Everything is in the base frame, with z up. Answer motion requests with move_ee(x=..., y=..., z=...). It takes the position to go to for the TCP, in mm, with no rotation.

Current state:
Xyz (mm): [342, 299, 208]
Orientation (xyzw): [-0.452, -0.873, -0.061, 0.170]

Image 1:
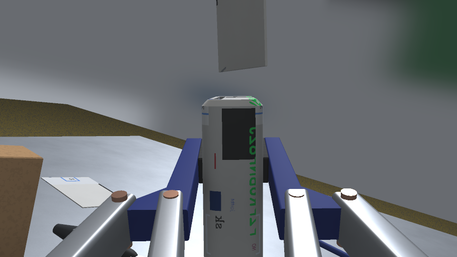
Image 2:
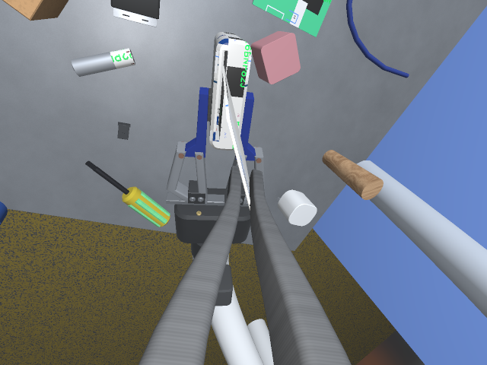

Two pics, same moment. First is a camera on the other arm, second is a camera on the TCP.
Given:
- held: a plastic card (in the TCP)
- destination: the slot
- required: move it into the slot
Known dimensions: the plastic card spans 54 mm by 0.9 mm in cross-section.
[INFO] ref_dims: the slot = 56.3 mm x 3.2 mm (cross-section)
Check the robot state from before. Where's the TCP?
[342, 299, 208]
